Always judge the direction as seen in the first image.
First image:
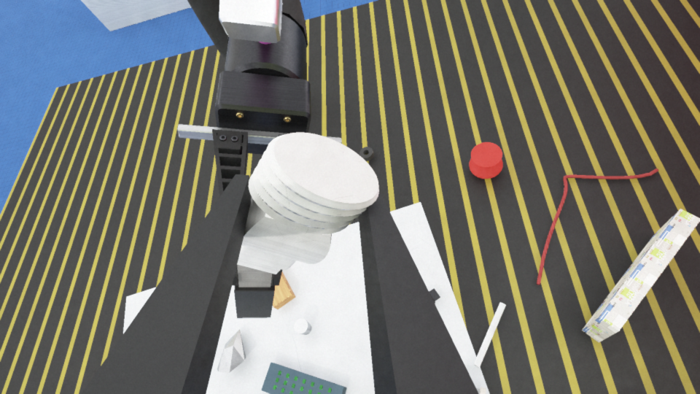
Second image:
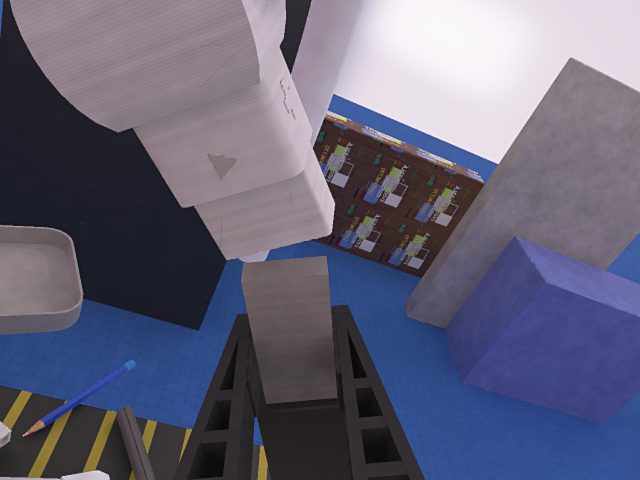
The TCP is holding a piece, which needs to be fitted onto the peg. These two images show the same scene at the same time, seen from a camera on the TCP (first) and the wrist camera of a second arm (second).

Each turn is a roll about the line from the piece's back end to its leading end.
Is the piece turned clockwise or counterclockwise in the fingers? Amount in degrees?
4 degrees clockwise
